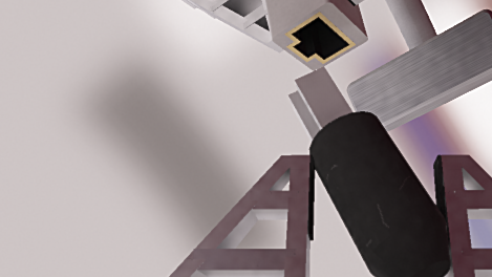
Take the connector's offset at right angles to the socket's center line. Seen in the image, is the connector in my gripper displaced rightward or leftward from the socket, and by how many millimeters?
Leftward, 3.8 mm

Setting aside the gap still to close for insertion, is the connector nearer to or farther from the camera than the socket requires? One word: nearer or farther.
farther

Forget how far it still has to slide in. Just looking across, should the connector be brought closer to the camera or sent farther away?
closer

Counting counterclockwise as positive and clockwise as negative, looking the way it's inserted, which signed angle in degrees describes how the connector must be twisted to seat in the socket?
27.1°

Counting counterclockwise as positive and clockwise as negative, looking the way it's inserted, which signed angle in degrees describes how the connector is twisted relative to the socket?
-27.1°

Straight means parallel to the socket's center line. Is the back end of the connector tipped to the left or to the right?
right

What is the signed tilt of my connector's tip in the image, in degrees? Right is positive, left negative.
-14.7°

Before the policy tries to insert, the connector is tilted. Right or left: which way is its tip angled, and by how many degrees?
Left, 14.7 degrees

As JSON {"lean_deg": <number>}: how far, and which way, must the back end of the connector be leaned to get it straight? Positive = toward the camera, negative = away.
{"lean_deg": -6.1}

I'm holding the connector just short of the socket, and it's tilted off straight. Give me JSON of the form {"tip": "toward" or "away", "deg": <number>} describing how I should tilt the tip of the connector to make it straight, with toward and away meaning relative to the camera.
{"tip": "toward", "deg": 6.1}

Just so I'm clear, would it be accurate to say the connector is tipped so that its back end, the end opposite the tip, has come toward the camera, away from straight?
Yes
